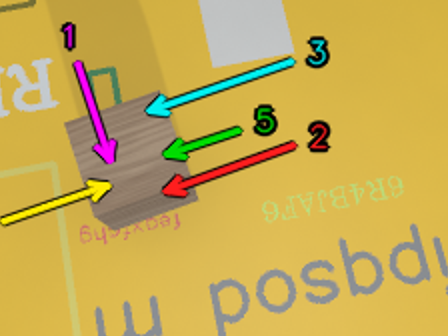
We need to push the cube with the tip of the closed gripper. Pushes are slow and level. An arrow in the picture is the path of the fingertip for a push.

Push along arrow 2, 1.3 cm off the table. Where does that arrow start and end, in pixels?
From (293, 145) to (166, 191)

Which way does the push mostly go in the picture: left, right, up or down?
left

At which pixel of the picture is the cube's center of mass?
(135, 164)

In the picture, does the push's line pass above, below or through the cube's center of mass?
Below it

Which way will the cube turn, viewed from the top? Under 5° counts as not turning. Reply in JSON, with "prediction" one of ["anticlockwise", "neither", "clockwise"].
{"prediction": "clockwise"}
